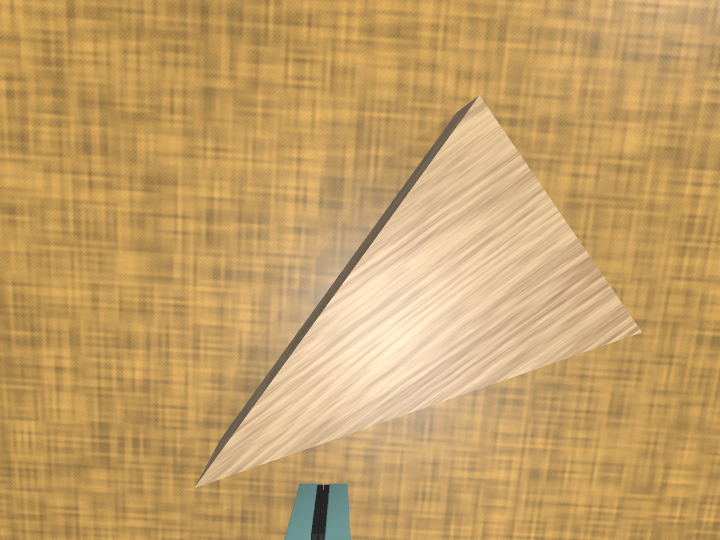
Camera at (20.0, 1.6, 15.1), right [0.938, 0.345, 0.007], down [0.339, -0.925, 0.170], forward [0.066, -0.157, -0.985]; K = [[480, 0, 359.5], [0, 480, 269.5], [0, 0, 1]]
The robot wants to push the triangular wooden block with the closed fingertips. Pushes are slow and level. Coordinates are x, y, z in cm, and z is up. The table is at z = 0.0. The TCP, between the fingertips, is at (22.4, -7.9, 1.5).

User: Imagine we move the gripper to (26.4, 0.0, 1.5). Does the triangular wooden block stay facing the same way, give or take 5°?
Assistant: No.
